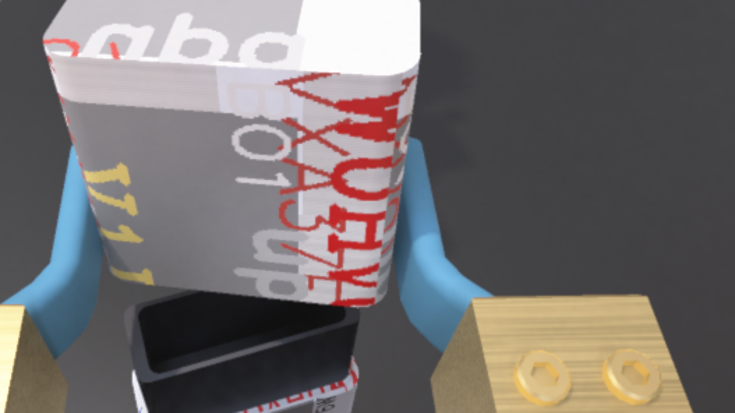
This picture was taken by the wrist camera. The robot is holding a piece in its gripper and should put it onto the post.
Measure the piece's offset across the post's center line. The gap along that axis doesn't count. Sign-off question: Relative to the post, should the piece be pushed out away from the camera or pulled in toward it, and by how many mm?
In toward the camera, 3 mm
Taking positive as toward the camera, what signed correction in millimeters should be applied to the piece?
+3 mm
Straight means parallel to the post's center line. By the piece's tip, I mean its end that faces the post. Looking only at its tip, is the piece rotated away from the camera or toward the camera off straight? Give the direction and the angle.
Toward the camera, 6°
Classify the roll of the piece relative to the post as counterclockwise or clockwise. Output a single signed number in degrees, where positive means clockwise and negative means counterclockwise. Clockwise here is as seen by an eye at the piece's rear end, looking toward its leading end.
26
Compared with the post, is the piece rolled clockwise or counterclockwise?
Clockwise
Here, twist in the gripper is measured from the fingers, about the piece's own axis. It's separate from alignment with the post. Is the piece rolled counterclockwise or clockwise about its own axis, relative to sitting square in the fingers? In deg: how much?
10 deg clockwise
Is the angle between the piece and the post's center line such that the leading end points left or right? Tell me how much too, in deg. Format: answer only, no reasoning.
1 deg right
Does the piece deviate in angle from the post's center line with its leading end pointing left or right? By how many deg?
1 deg right
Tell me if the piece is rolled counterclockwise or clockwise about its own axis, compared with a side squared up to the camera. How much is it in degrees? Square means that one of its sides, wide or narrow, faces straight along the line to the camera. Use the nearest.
13 deg clockwise
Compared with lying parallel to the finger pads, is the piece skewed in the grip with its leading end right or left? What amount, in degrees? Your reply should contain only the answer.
2 deg right
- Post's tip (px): (241,314)
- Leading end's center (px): (250,247)
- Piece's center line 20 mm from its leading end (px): (241,131)
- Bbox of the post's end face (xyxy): [121, 251, 364, 385]
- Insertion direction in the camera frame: [0.02, 0.66, 0.75]
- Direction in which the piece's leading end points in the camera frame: [0.04, 0.73, 0.69]
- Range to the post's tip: 10.2 cm
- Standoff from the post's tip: 12 mm
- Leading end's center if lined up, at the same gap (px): (239,269)
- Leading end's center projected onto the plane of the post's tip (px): (251,292)
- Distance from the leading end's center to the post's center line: 4 mm
